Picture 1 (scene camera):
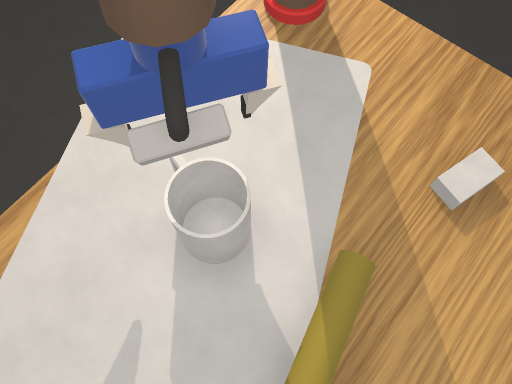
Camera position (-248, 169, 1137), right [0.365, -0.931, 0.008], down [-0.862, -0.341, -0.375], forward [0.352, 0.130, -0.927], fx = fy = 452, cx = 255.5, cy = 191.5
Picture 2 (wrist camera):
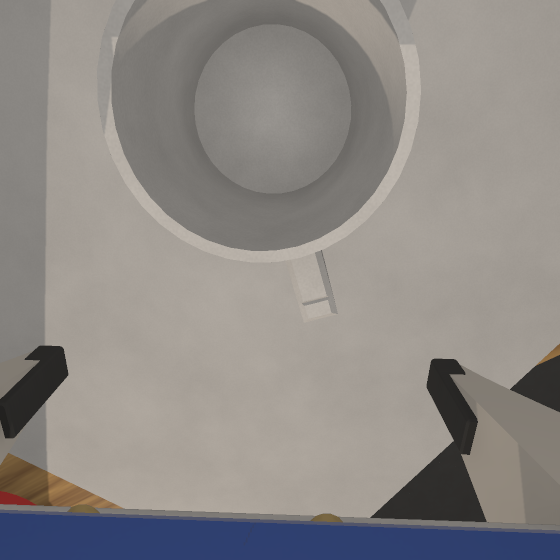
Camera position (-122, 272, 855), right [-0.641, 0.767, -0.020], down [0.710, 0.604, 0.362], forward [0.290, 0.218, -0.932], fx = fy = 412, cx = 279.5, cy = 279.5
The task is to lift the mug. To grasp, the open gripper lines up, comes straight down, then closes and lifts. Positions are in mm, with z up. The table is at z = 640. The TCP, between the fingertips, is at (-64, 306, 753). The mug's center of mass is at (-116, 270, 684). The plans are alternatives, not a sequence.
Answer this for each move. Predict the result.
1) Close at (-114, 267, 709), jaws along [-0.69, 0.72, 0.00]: It's held firmly, and lifts cleanly.
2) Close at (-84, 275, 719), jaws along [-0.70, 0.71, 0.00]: It's held firmly, and lifts cleanly.
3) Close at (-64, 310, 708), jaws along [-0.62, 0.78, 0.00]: A finger catches its edge, and pushes it aside.
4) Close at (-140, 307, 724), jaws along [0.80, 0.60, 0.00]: A finger catches its edge, and pushes it aside.
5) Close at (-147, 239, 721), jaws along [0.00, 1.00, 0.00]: A finger hits the mug on the way in.
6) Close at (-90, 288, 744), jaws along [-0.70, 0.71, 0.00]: The fingers miss it, and close on air.
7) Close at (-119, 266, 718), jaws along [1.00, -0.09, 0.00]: It's held firmly, and lifts cleanly.
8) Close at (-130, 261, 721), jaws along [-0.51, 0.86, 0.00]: It's held firmly, and lifts cleanly.
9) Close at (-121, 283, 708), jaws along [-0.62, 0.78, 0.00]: A finger hits the mug on the way in.
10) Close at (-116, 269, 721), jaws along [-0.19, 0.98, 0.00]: It's held firmly, and lifts cleanly.
